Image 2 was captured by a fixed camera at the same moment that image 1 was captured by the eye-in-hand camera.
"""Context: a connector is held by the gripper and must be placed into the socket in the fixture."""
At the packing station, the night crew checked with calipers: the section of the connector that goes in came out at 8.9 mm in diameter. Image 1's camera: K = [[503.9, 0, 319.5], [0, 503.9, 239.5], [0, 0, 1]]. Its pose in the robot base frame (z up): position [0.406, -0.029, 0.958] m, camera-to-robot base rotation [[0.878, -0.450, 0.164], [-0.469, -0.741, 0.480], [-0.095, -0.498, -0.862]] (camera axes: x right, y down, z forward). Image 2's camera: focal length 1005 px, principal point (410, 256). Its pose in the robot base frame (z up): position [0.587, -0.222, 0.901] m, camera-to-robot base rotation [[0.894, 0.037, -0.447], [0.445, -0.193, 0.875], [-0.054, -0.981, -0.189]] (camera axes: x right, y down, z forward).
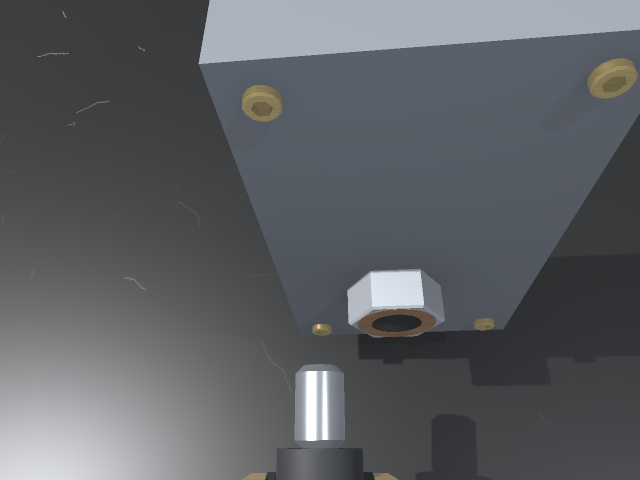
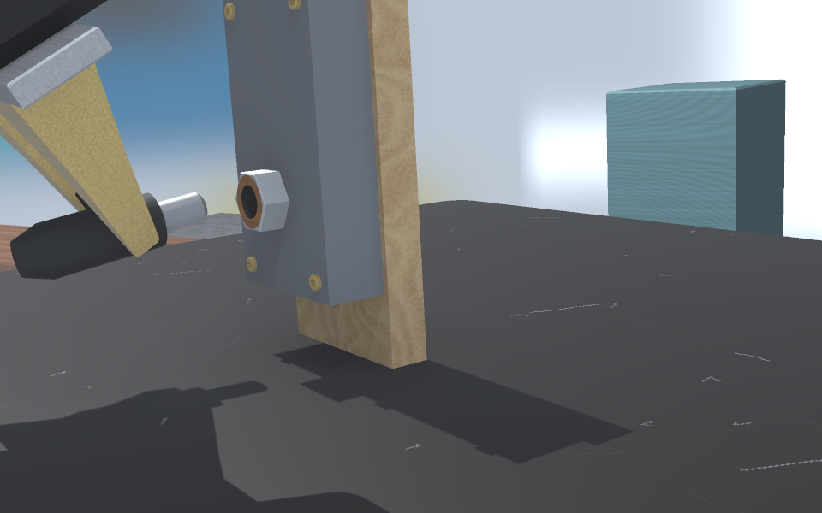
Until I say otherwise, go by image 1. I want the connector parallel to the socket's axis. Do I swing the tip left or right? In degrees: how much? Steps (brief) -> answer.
Tip at (319, 366)
10 mm back along its center line: (319, 424)
If it were straight, that would be at (319, 423)
The difference has a component of 0.5 px left
At about 5.66 px/mm, that's 0.5 / 5.66 = 0.1 mm
Its tail end leans asin(0.1 / 10) = 1° that way, so its tip points right
=> left, 1 degree
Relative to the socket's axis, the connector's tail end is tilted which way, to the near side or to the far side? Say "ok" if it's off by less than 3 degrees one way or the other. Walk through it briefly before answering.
Tip at (319, 366)
10 mm back along its center line: (319, 424)
If it were straight, that would be at (319, 423)
The difference has a component of 1.6 px to the far side
At about 1.14 px/mm, that's 1.6 / 1.14 = 1.4 mm
Its tail end leans asin(1.4 / 10) = 8° that way, so its tip points to the near side
=> far side
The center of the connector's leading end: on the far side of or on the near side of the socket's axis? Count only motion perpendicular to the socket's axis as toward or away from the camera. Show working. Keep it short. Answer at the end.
Image 1: tip at (319, 366), socket at (396, 323)
Image 2: tip at (202, 205), socket at (249, 201)
Let g be the gap along the axis, d the offset away from image 1's camera, and s the offset to the right in image 1
s ≈ -14.6 mm
In image 1 it looks 7.0 mm out along the axis: 0.94 g + 0.35 d + 0.03 s = 7.0
In image 2 it looks -0.7 mm across the axis (down is positive): 0.99 d + 0.15 s = -0.7
Solving: g = 7.4 mm, d = 1.5 mm
=> far side
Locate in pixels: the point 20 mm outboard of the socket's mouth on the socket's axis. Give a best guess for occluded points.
(405, 437)
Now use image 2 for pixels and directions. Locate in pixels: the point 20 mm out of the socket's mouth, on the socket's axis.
(179, 211)
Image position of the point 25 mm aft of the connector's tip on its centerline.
(116, 230)
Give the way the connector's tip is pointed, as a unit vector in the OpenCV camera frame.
[0.80, -0.29, 0.52]
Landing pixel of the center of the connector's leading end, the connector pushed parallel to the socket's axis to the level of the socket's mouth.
(226, 202)
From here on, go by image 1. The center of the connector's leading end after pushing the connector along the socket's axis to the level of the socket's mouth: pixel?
(319, 328)
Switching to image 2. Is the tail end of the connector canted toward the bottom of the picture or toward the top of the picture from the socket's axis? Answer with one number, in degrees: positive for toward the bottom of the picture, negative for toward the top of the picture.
8
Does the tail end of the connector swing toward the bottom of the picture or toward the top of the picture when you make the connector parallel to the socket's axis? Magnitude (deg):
up, 8 degrees
